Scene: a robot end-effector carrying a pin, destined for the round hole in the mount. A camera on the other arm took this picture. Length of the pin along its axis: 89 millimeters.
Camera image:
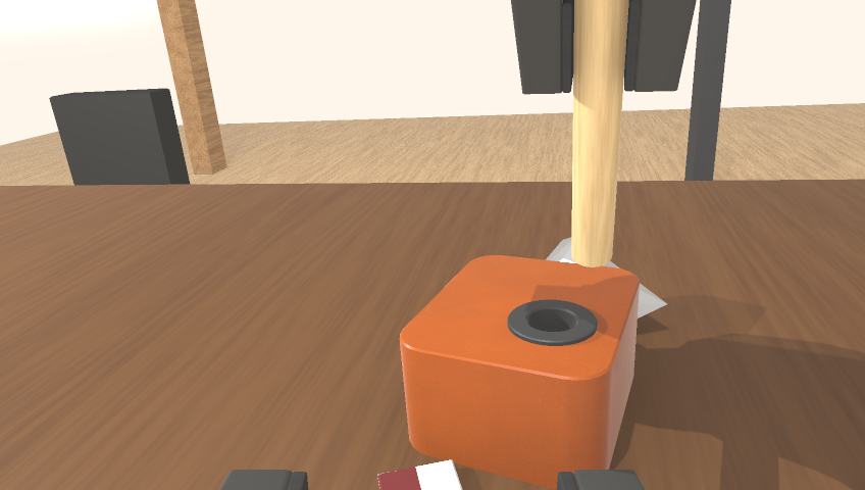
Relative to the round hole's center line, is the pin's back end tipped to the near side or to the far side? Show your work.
If it were straight, the pin would be seen about 68° from end-on
It's seen about 50° from end-on
Its back end leans 68 - 50 = 18° to the near side, so its tip points to the far side
Answer: near side
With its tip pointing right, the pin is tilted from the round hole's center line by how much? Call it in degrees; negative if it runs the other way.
0
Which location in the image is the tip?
(591, 258)
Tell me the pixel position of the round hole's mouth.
(551, 318)
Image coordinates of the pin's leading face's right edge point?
(606, 258)
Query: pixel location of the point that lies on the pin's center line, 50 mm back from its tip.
(597, 111)
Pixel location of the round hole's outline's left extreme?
(527, 317)
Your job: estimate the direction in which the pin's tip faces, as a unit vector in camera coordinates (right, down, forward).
[0.13, 0.77, 0.62]
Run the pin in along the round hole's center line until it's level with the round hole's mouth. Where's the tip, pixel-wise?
(589, 317)
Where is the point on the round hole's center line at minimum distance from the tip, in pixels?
(552, 259)
